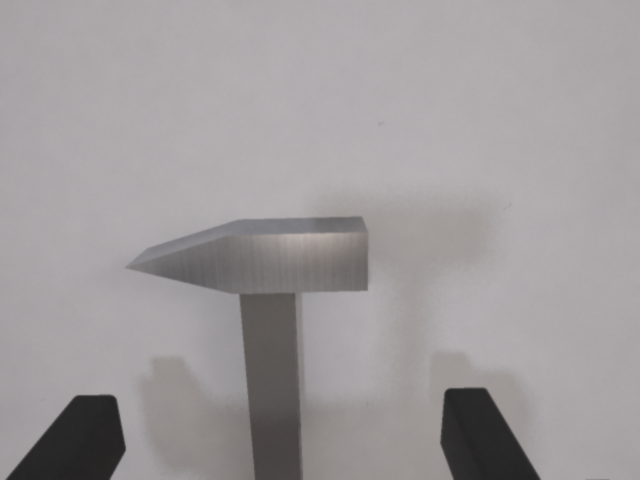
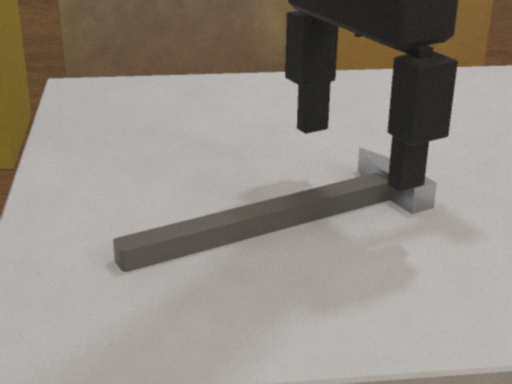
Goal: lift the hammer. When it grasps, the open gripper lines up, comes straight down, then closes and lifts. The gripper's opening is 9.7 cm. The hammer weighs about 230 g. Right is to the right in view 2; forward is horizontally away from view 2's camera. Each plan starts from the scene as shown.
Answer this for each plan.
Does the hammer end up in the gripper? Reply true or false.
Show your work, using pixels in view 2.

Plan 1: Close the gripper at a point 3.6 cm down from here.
Open fingertips: (315, 176) and (394, 230)
Their height above the table: 0.6 cm
Way in: clear.
The fingers overlap it by 0.9 cm from their tips.
Width at the pads: 1.9 cm
Once gripped, the pads press on it head-on.
Weight: about 230 g
Center of mass: (377, 186), 2.5 cm horizontally from the middle of where it's gripped
The pads can hold that.
Answer: true

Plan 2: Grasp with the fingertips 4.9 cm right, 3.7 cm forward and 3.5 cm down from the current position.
Open fingertips: (372, 156) and (455, 204)
Their height above the table: 0.7 cm
Way in: clear.
The fingers overlap it by 1.4 cm from their tips.
They meet a corner or a slope.
That's too steep for friction to hold.
Answer: false

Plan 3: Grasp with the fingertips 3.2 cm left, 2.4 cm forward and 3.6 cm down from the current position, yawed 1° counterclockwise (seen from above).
Open fingertips: (272, 162) and (343, 212)
Their height above the table: 0.6 cm
Way in: clear.
The fingers overlap it by 0.9 cm from their tips.
Width at the pads: 2.6 cm
Once gripped, the pads press on it head-on.
Weight: about 230 g
Center of mass: (377, 186), 4.1 cm horizontally from the middle of where it's gripped
The pads can hold that.
Answer: true

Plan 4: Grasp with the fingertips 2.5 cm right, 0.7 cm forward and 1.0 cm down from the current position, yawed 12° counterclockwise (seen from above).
Open fingertips: (339, 144) and (444, 188)
Their height above the table: 3.2 cm
Way in: clear.
Between the pads: nothing. They close 1.1 cm short of it.
Answer: false

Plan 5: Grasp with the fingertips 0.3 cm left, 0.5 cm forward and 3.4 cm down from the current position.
Open fingertips: (310, 170) and (388, 223)
Their height above the table: 0.8 cm
Way in: clear.
The fingers overlap it by 0.7 cm from their tips.
Width at the pads: 1.7 cm
Once gripped, the pads press on it head-on.
Weight: about 230 g
Center of mass: (377, 186), 2.6 cm horizontally from the middle of where it's gripped
The pads can hold that.
Answer: true

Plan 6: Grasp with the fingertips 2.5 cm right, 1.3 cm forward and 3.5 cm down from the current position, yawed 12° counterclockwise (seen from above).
Open fingertips: (336, 170) and (438, 215)
Their height above the table: 0.7 cm
Way in: clear.
The fingers overlap it by 1.3 cm from their tips.
Width at the pads: 4.9 cm
Once gripped, the pads press on it about 10° from head-on.
Weight: about 230 g
Center of mass: (377, 186), 0.8 cm horizontally from the middle of where it's gripped
The pads can hold that.
Answer: true

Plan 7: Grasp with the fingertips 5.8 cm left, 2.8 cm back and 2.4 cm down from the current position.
Open fingertips: (238, 176) and (311, 234)
Their height above the table: 1.8 cm
Way in: clear.
Between the pads: nothing. They close 0.2 cm short of it.
Answer: false
